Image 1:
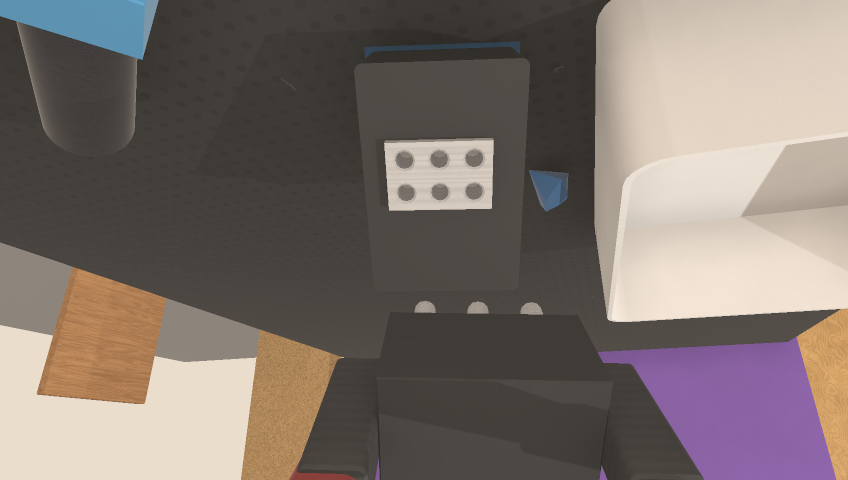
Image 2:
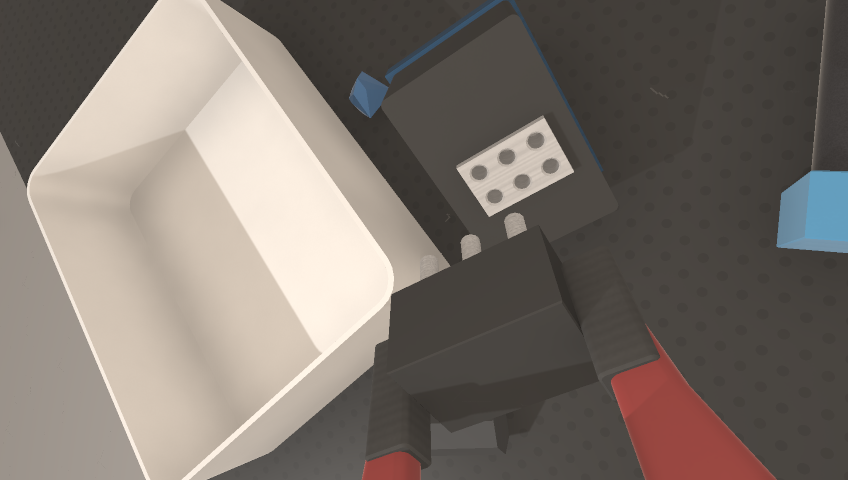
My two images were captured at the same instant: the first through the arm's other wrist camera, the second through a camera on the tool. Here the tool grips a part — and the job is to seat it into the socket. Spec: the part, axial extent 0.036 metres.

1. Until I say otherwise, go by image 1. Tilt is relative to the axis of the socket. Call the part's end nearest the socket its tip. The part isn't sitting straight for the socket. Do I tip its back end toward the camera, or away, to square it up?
Away
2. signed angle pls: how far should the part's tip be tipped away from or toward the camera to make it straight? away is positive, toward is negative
-7.1°
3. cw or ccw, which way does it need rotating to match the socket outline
ccw
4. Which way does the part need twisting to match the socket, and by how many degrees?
Counterclockwise, 1.6°
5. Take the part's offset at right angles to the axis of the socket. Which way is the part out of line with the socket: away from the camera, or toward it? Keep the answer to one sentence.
It is out of line away from the camera.
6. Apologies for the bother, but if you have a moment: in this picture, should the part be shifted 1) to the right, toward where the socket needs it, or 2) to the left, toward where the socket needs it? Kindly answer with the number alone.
2
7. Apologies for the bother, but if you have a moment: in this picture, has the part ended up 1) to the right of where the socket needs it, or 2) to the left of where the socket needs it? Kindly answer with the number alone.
1
